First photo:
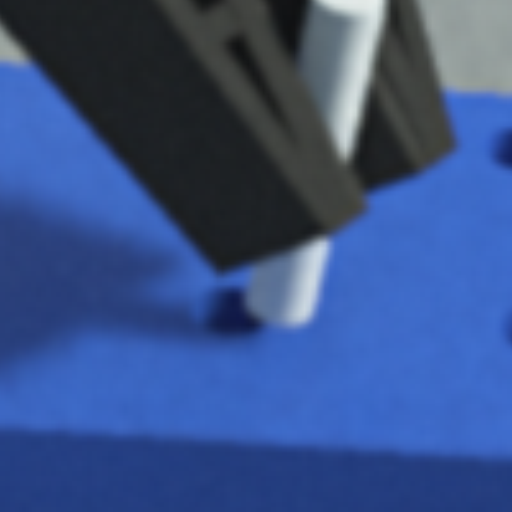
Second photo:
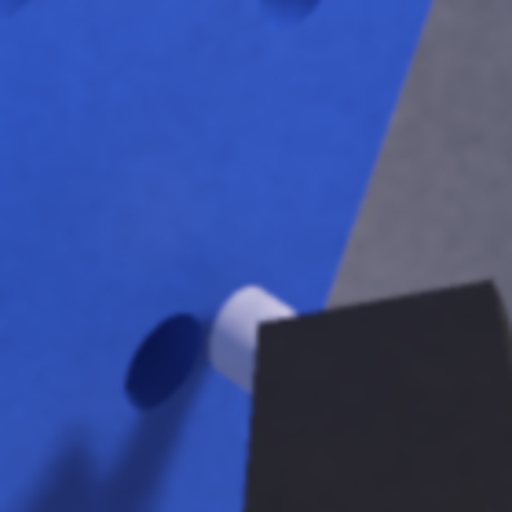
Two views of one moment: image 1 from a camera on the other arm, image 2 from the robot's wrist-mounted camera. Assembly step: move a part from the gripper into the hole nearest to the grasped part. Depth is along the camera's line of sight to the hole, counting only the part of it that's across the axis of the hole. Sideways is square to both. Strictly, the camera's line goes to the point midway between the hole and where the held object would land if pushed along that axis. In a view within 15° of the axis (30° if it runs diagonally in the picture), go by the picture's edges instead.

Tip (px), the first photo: (278, 304)
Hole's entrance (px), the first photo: (230, 310)
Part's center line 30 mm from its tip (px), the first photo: (345, 11)
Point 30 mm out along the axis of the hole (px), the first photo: (258, 18)
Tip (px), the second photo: (239, 329)
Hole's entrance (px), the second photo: (163, 361)
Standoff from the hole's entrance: 3.0 mm
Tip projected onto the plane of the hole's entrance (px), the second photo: (208, 303)
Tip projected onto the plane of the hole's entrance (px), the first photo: (275, 332)
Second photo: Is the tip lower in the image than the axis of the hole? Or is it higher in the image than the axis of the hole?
Higher
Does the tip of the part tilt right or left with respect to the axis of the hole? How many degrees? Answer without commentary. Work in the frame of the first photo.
Left, 5 degrees
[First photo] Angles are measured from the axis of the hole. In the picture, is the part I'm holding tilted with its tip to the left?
Yes
